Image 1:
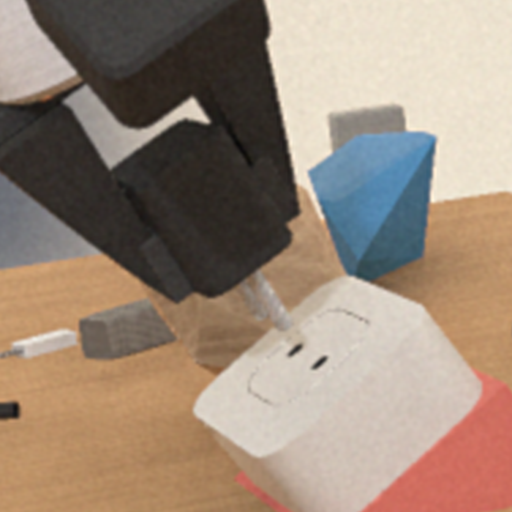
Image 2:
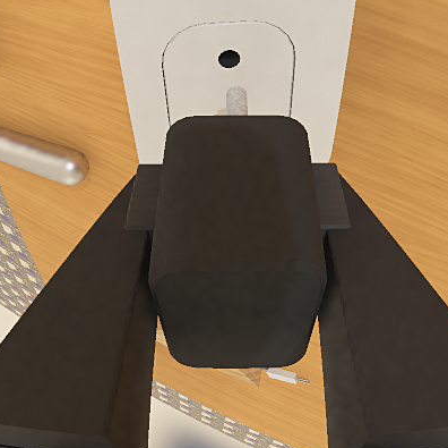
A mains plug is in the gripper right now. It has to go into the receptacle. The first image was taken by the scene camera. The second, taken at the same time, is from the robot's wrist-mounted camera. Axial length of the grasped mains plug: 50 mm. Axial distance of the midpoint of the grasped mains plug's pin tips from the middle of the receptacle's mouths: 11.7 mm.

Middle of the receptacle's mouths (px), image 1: (307, 356)
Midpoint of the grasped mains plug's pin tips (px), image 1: (275, 321)
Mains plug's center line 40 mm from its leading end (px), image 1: (183, 184)
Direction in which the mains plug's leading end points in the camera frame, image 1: [0.50, 0.76, 0.41]
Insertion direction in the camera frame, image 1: [0.57, 0.70, 0.43]
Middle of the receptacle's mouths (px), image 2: (229, 91)
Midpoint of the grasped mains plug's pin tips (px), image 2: (236, 125)
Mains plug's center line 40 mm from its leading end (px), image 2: (237, 280)
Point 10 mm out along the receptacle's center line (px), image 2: (233, 118)
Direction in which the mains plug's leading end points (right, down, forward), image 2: [0.01, -0.76, 0.65]
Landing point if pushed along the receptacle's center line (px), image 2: (232, 94)
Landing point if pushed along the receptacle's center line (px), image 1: (304, 357)
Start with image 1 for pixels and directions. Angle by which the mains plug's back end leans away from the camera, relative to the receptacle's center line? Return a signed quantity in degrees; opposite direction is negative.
1
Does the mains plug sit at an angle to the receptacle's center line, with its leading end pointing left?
Yes
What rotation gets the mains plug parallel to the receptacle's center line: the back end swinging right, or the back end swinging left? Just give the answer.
Left
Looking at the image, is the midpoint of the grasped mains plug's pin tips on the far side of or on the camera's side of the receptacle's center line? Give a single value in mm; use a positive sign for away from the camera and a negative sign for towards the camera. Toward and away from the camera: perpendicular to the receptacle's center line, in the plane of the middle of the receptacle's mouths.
0.8
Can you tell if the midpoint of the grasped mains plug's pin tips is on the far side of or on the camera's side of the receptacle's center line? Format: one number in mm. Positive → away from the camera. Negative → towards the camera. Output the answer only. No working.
0.8
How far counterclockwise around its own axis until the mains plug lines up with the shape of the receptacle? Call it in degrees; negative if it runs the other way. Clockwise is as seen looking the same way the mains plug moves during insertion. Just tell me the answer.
0
